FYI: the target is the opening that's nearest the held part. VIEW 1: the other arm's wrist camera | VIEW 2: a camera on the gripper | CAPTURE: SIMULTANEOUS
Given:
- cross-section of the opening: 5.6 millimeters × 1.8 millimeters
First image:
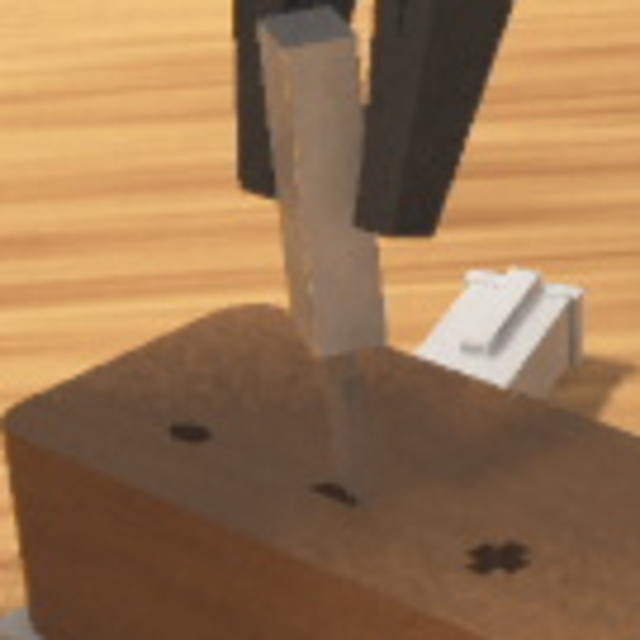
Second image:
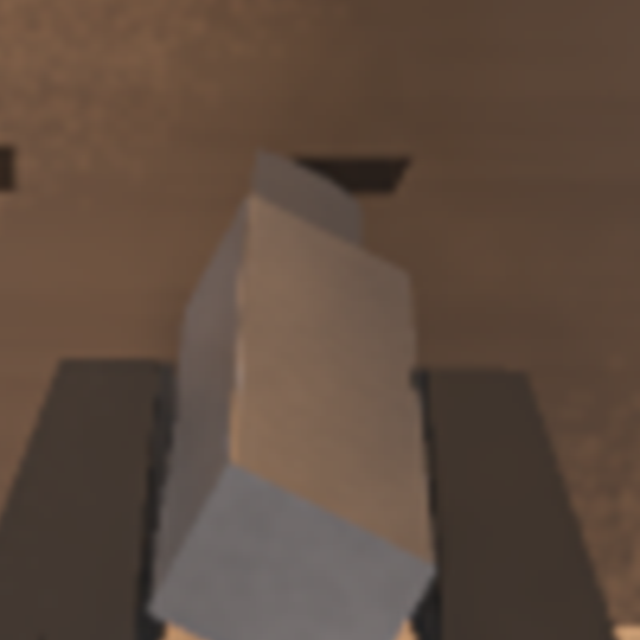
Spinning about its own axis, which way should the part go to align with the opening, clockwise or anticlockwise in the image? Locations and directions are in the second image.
It should go anticlockwise.

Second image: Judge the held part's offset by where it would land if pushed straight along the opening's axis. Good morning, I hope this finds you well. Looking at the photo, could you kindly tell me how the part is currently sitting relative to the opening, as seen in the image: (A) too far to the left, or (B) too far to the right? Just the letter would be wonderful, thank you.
A

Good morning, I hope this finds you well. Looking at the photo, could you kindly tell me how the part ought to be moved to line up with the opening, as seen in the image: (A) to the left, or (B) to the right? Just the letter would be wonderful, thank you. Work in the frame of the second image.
B
